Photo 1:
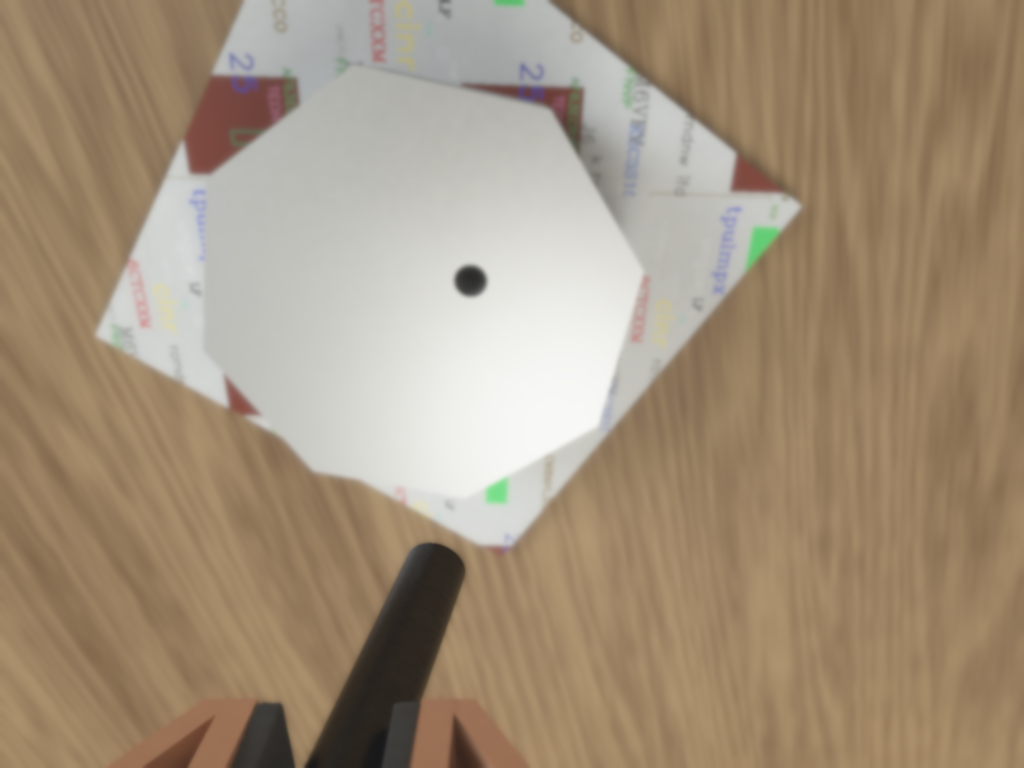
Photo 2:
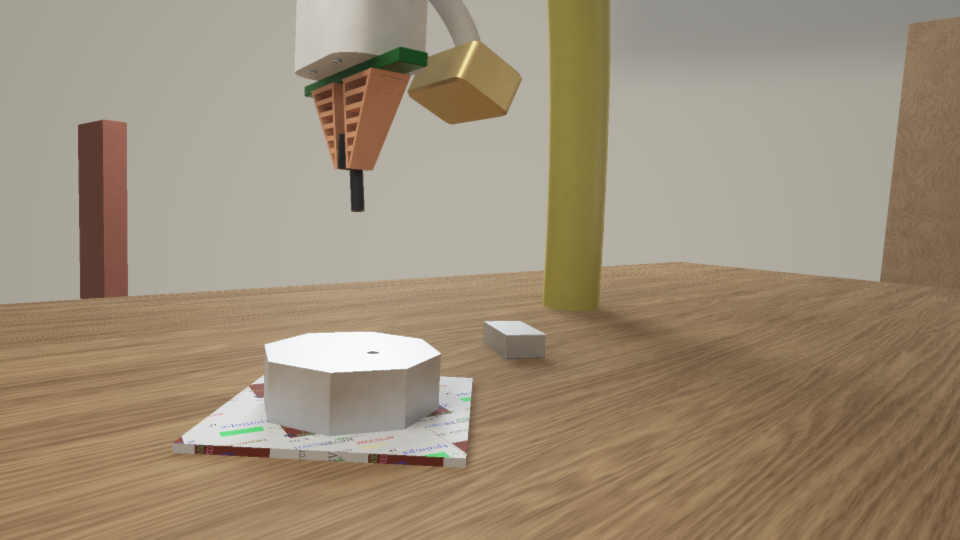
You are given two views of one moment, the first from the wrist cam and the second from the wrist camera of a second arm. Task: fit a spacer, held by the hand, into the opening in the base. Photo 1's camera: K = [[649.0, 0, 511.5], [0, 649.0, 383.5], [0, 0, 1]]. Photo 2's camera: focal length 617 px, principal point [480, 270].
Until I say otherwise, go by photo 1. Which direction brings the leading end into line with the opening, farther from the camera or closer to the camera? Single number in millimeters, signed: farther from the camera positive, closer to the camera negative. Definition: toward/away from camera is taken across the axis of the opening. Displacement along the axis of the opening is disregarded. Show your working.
Photo 1: leading end at [435, 567], opening at [470, 281]
Photo 2: leading end at [357, 211], opening at [372, 352]
Let g be the gap along the axis, d the offset away from photo 1's camera, and s the offset to the right in photo 1
s ≈ 2.3 mm
In photo 1 it looks 30.6 mm out along the axis: 0.28 g + 0.96 d - 0.03 s = 30.6
In photo 2 it looks 70.4 mm out along the axis: 0.97 g - 0.05 d - 0.23 s = 70.4
Solving: g = 73.7 mm, d = 10.5 mm
Answer: -10.5
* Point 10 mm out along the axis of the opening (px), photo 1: [467, 295]
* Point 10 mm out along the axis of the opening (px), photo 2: [373, 333]
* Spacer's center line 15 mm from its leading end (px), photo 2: [356, 181]
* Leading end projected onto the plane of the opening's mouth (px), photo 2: [353, 354]
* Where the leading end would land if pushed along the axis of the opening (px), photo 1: [472, 331]
